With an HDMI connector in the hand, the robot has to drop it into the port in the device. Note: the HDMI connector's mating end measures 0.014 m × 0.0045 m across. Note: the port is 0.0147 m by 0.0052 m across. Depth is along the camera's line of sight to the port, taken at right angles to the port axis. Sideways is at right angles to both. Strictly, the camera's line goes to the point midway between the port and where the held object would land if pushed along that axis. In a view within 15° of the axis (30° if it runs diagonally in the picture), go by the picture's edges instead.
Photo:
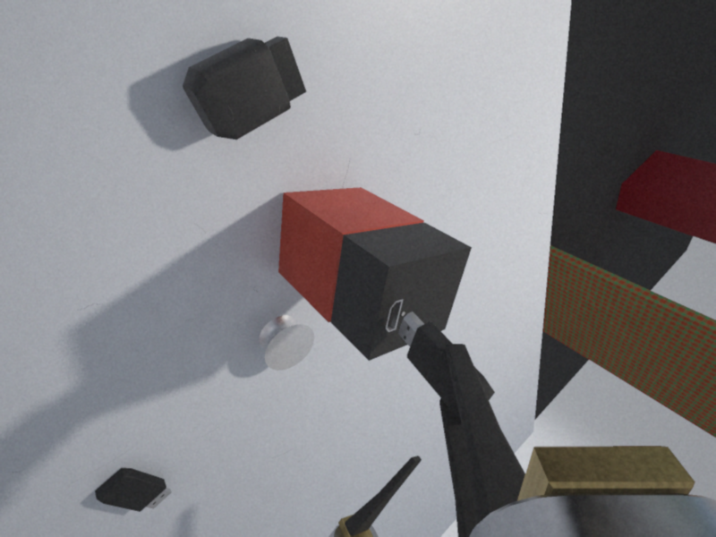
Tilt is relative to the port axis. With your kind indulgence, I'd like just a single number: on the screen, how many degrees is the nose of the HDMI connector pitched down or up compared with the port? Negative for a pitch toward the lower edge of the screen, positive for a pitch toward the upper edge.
+8°
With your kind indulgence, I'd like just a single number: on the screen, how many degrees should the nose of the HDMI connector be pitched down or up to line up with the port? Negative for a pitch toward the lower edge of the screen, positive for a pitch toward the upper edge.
-8°
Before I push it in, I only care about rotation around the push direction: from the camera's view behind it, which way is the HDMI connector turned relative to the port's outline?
Counterclockwise
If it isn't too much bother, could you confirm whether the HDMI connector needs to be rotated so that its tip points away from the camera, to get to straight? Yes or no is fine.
Yes
